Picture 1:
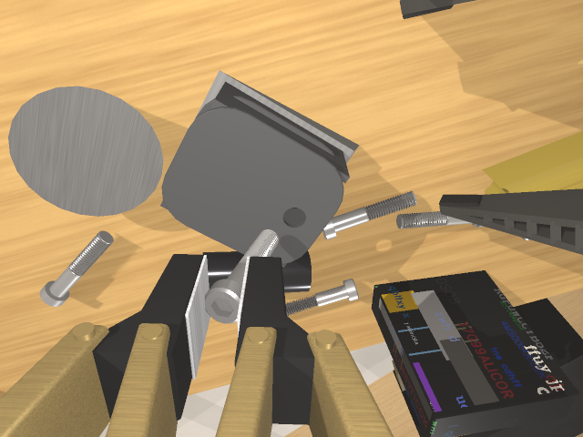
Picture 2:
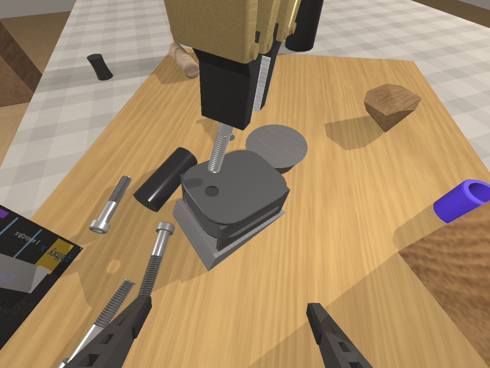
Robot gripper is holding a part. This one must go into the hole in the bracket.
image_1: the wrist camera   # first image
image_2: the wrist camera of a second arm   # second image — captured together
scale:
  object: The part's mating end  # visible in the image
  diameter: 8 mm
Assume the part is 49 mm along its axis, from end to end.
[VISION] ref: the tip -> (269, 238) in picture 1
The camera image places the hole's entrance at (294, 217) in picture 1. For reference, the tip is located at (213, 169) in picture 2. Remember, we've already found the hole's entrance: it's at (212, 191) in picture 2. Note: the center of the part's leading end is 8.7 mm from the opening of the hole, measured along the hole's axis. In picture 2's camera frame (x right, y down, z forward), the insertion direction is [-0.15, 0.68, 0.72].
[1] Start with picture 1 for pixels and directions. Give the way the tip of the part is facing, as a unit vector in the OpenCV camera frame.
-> [0.24, -0.39, 0.89]

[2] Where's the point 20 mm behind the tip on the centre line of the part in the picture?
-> (253, 261)

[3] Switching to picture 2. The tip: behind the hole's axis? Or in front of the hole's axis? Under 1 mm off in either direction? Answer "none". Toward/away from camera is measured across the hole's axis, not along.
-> Behind

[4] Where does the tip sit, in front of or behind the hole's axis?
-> Behind

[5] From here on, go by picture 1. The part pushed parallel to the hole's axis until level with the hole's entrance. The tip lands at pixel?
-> (270, 226)

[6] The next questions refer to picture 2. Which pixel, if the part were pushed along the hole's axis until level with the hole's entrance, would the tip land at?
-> (212, 178)

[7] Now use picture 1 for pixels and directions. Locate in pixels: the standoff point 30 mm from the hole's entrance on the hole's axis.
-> (294, 260)

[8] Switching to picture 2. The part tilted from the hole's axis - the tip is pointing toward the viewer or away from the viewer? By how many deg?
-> 9° toward

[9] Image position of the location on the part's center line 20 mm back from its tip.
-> (221, 141)

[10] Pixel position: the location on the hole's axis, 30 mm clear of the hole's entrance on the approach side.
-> (213, 154)

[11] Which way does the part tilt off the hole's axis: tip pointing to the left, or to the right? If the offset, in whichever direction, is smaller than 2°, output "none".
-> Left

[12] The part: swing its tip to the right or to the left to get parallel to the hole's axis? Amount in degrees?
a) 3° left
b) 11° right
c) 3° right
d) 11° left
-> b

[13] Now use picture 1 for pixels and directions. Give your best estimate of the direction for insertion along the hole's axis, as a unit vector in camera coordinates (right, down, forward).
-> [0.01, -0.50, 0.86]
